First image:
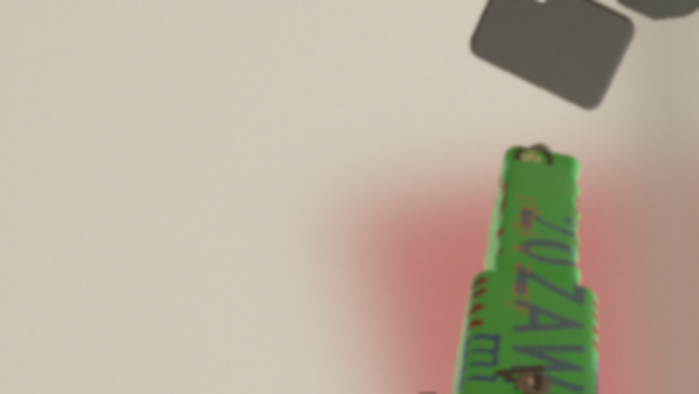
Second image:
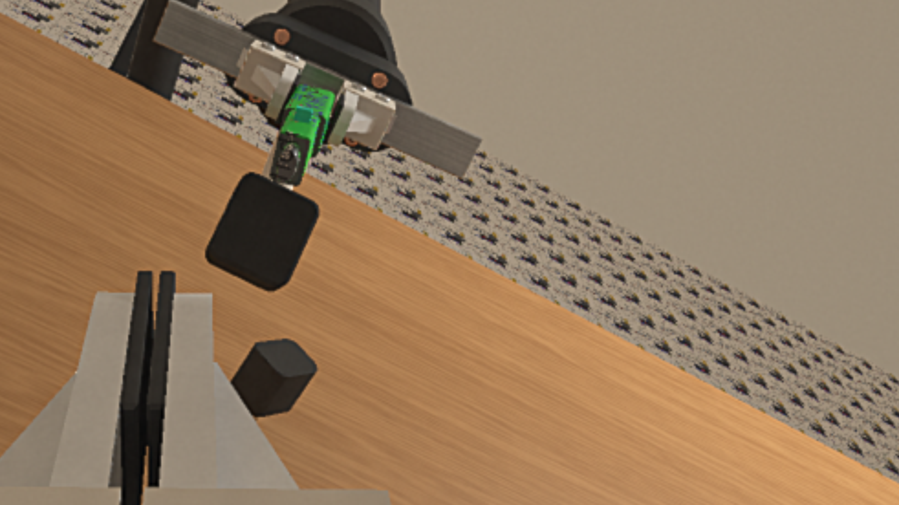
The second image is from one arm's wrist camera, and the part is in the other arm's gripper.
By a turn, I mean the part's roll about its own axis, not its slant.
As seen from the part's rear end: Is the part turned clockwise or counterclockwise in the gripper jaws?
clockwise

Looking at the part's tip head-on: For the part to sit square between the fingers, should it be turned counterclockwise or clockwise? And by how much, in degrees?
10.8° clockwise

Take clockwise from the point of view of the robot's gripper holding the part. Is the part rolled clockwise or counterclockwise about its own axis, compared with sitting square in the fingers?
clockwise
